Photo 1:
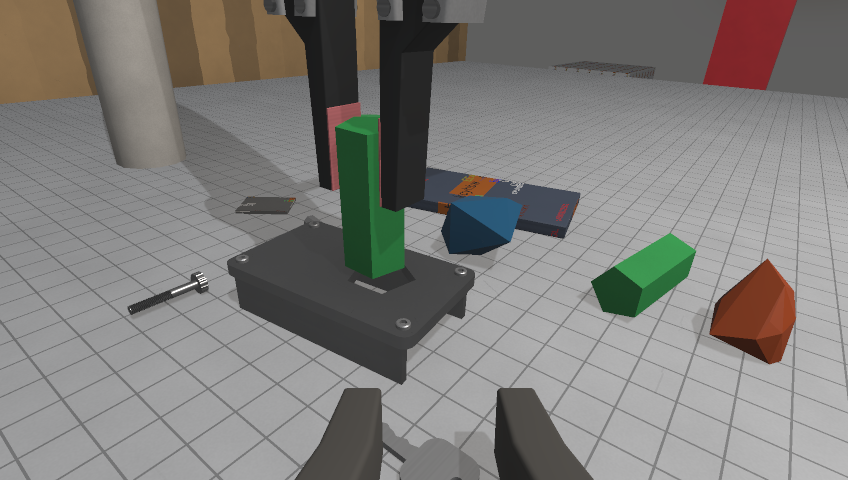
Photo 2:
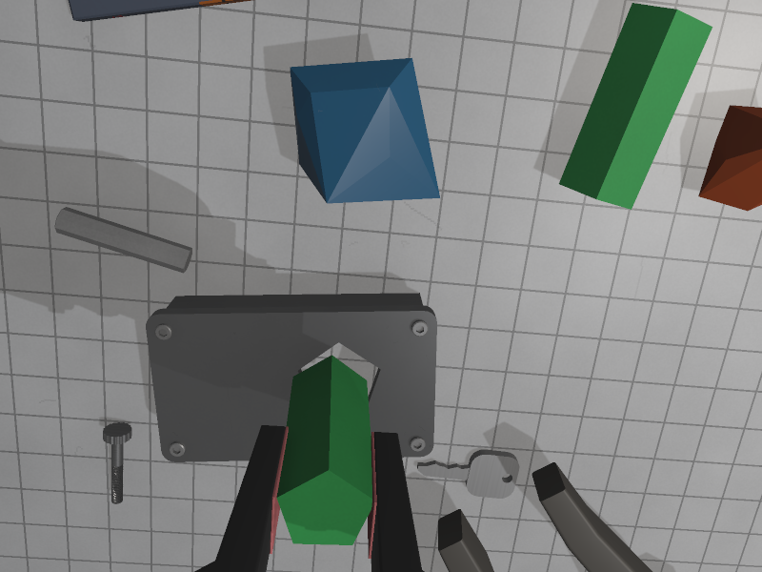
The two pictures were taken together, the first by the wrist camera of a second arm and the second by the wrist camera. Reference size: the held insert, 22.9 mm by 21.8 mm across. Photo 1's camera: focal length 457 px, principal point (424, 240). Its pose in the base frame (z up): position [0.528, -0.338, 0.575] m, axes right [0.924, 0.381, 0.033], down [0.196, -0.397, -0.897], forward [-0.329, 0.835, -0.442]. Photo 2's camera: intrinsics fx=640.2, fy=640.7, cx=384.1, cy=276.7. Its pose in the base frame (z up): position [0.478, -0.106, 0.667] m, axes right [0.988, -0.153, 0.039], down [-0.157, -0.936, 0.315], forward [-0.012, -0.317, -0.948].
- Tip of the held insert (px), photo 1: (375, 261)
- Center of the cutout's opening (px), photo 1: (381, 274)
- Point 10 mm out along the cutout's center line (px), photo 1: (381, 252)
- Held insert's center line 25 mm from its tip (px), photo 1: (373, 204)
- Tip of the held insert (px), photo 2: (329, 388)
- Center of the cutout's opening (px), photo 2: (339, 382)
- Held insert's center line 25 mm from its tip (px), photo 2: (327, 436)
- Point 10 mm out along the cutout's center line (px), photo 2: (338, 397)
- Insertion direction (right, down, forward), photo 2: [-0.04, -0.32, 0.95]
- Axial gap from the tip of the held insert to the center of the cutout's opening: 4.8 mm
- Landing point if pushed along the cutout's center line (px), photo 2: (330, 381)
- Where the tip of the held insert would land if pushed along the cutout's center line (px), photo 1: (375, 272)

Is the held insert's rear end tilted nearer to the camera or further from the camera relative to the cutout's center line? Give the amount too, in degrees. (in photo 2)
Further, 3.1°

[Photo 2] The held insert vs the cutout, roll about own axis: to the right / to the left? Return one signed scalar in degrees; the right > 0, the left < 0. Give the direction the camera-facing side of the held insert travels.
5.2

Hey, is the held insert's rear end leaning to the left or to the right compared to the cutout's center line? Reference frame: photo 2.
Right

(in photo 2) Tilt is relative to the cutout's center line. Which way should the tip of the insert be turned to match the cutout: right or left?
Right

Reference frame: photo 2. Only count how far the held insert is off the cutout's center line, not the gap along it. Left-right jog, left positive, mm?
-3.1 mm
